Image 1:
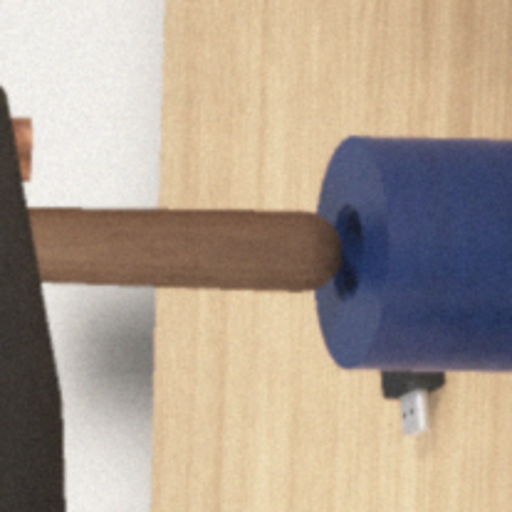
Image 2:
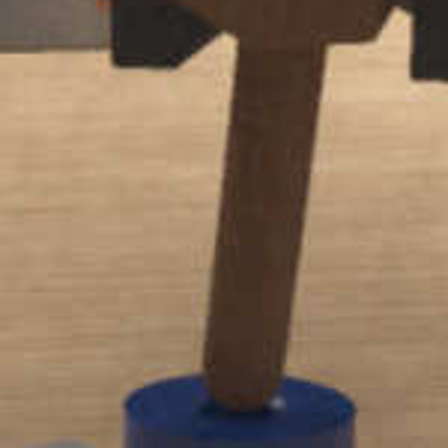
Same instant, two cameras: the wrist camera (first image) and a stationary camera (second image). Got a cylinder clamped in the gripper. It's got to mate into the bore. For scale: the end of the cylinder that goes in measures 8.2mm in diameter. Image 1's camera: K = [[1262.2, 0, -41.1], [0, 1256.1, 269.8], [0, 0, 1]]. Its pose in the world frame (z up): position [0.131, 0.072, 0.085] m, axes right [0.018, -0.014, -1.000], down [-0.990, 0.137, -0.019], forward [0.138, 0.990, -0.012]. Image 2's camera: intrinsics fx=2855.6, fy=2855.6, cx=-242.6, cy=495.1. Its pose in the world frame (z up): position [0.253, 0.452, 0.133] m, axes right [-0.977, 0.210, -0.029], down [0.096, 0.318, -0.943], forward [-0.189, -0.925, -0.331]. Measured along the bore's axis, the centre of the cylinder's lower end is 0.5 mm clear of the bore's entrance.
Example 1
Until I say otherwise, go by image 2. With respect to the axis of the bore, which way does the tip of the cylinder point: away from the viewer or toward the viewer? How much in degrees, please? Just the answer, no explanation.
Away, 21 degrees

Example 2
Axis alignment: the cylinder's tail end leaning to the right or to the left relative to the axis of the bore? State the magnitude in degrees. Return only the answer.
Right, 4 degrees

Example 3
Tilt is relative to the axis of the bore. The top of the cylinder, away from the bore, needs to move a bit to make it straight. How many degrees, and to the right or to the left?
4° to the left
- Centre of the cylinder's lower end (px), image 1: (341, 252)
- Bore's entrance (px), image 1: (346, 252)
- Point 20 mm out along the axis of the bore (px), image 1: (144, 248)
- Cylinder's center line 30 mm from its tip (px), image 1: (49, 245)
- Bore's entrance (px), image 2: (239, 405)
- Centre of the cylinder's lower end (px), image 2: (239, 401)
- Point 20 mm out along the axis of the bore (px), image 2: (244, 211)
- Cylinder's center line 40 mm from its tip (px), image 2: (280, 58)
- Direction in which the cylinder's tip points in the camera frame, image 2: [0.01, 0.76, 0.65]
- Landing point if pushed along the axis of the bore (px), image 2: (238, 405)
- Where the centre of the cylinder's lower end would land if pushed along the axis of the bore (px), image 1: (346, 252)

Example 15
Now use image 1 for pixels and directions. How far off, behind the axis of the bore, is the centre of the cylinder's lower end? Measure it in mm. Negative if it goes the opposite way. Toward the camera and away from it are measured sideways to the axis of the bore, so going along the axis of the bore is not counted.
0
